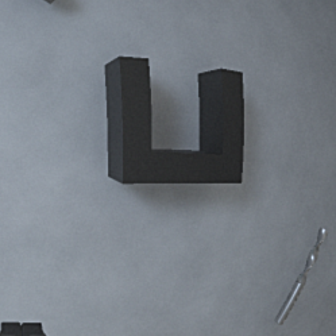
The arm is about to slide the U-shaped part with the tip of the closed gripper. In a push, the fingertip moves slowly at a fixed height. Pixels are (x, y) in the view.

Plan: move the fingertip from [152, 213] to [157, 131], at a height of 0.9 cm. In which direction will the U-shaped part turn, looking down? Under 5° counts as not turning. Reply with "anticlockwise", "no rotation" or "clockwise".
clockwise
